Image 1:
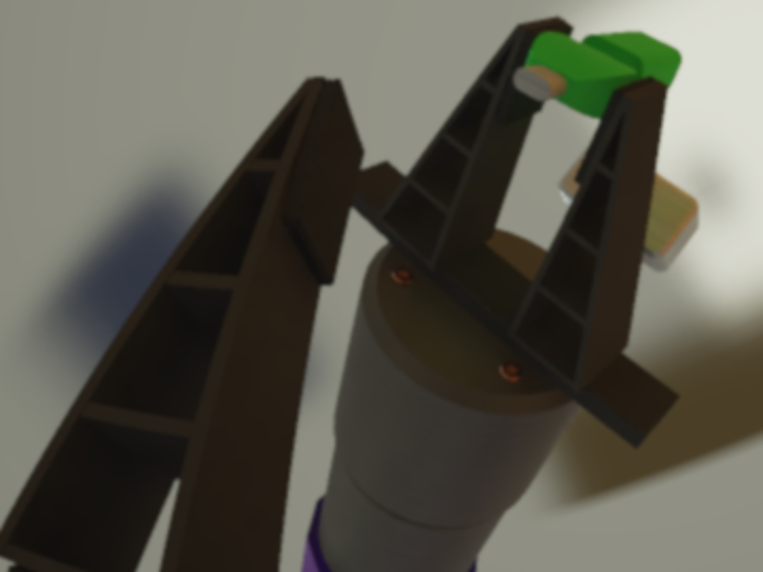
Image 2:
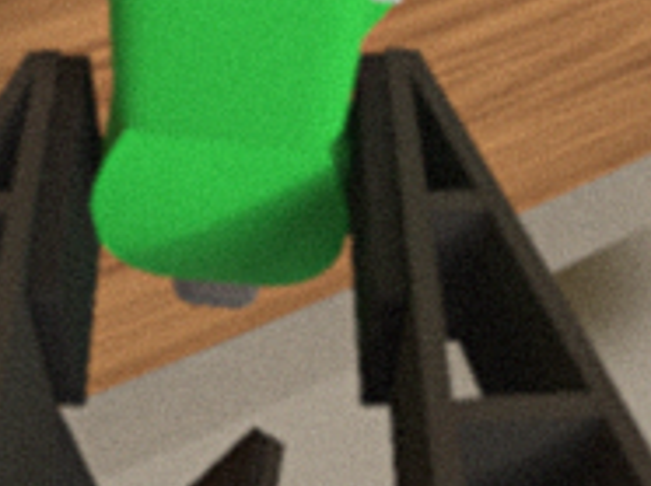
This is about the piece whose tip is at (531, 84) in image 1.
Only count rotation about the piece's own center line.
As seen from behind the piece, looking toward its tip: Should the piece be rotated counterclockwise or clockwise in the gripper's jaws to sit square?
Counterclockwise
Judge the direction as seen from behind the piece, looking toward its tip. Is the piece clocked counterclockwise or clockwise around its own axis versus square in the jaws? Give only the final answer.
Clockwise
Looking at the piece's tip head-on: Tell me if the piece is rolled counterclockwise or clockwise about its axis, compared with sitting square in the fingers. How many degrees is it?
4.3° counterclockwise
